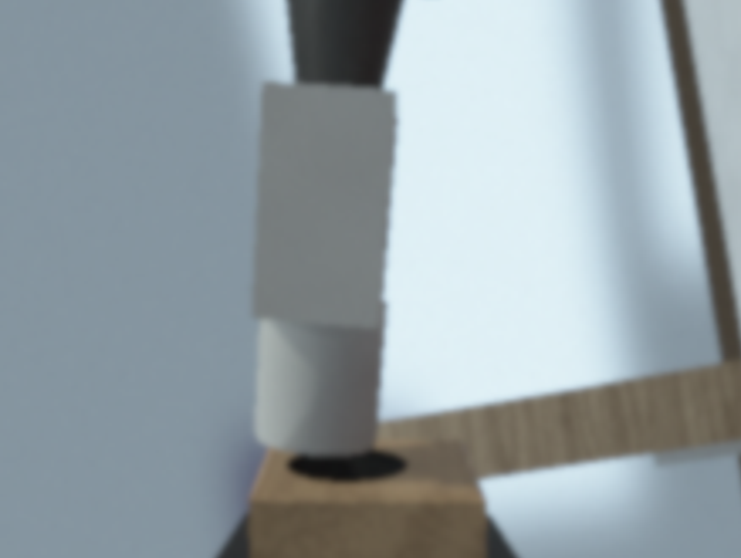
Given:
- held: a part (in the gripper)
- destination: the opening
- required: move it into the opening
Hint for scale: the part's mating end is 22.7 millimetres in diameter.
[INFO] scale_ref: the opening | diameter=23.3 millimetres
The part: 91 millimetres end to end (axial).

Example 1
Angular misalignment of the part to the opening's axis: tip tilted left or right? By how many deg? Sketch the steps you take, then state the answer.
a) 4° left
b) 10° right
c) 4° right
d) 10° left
Tip at (316, 440)
50 mm back along its center line: (334, 158)
If it were straight, that would be at (312, 156)
The difference has a component of 22.1 px right
At about 5.86 px/mm, that's 22.1 / 5.86 = 3.8 mm
Its back end leans asin(3.8 / 50) = 4° that way, so its tip points left
So: a
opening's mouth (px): (347, 463)
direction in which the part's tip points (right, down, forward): [-0.07, 0.97, 0.25]
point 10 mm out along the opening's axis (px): (346, 412)
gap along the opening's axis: 5.0 mm
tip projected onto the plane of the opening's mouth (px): (316, 466)
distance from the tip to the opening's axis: 6.0 mm
